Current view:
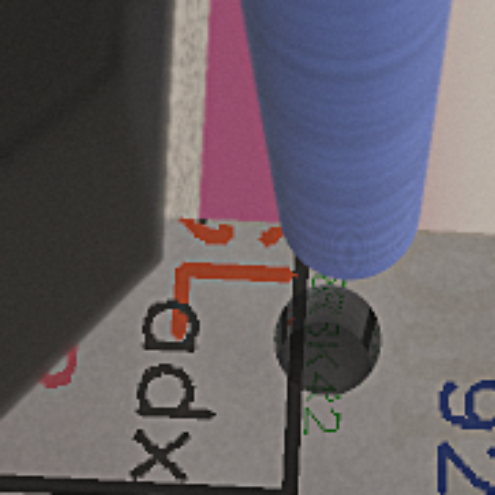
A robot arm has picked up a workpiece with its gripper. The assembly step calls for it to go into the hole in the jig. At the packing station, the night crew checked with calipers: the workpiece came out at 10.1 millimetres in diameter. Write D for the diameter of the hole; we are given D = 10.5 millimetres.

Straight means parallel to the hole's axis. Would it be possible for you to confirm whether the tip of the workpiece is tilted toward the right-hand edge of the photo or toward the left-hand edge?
It is tilted toward the right-hand edge.
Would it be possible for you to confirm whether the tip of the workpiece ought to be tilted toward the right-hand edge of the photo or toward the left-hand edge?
It ought to be tilted toward the left-hand edge.
